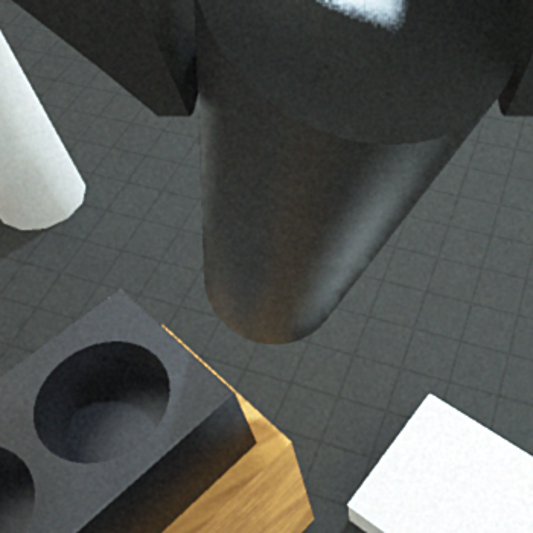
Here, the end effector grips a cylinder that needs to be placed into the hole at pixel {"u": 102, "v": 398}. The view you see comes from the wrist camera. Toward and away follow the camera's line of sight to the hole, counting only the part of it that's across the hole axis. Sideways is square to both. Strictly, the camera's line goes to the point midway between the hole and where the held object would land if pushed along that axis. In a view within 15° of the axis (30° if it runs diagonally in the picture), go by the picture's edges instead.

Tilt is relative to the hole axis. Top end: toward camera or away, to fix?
away

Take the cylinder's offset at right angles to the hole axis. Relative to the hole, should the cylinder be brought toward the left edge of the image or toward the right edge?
It should be brought toward the left edge.

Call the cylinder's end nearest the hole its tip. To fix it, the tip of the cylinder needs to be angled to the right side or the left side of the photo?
It needs to be angled to the right side.

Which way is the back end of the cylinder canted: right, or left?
It's canted right.

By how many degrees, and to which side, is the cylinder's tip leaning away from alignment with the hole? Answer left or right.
3 degrees, left
